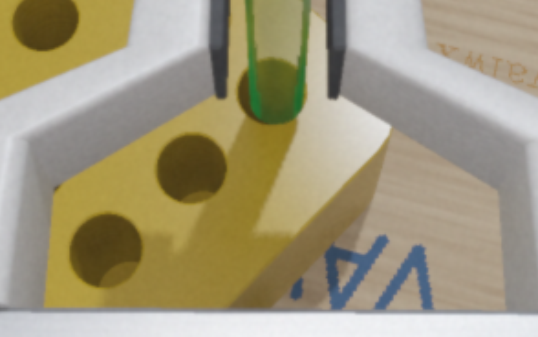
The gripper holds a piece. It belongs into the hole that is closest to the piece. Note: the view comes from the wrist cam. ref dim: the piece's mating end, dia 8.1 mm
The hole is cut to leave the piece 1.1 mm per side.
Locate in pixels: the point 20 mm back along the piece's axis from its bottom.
(277, 50)
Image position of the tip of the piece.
(277, 100)
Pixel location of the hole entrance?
(271, 91)
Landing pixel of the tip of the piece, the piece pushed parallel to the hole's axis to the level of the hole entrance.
(277, 110)
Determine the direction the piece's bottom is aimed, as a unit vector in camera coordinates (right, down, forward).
[-0.01, 0.48, 0.88]
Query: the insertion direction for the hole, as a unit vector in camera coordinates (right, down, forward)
[-0.01, 0.48, 0.88]
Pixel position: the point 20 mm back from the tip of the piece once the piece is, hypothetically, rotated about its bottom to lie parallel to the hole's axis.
(277, 50)
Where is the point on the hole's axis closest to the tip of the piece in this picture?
(271, 80)
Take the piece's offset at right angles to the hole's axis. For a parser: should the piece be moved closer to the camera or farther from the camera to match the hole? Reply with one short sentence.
It should be moved farther from the camera.
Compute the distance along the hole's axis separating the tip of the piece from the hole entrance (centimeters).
0.44 cm
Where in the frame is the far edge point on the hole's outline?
(271, 59)
